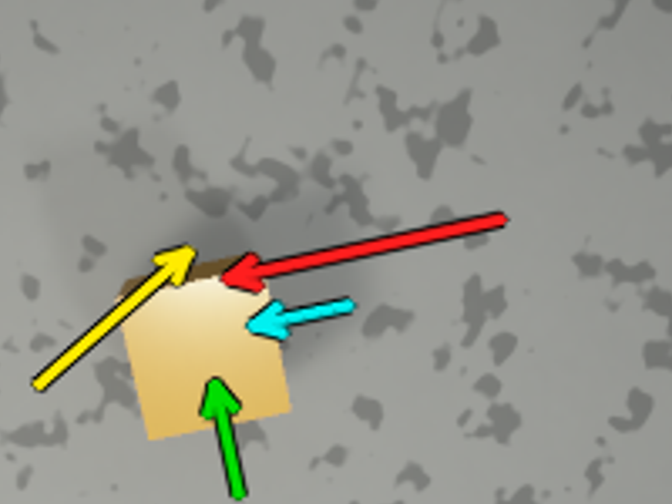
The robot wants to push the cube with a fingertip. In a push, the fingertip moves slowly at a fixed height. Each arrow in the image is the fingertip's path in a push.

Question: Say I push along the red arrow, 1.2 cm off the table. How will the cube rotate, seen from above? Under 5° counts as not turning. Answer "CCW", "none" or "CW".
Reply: CCW
